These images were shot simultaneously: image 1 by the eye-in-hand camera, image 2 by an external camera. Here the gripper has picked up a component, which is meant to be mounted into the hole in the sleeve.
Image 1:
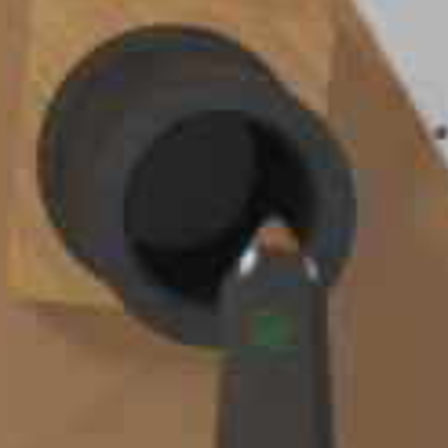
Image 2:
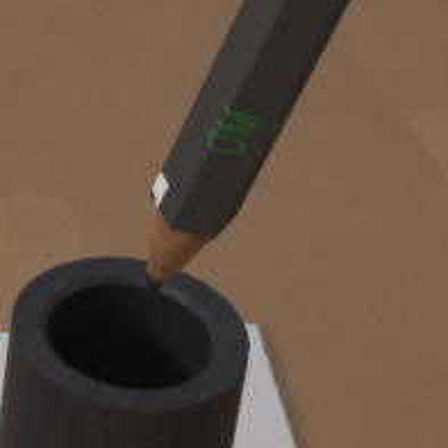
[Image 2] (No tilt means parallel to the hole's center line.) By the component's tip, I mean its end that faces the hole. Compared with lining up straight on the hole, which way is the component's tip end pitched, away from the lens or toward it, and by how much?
Away from the lens, 13°

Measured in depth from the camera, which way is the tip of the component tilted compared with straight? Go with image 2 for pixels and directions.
Away from the camera

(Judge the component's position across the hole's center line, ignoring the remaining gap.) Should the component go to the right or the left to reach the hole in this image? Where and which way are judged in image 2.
The left

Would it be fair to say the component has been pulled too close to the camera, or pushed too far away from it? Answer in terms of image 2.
pushed

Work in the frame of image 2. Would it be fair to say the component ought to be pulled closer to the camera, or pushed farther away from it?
pulled

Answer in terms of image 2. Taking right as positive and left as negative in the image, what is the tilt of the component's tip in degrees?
-11°

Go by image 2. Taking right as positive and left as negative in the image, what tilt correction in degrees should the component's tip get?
11°

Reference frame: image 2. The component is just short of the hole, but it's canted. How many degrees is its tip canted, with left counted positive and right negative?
+11°
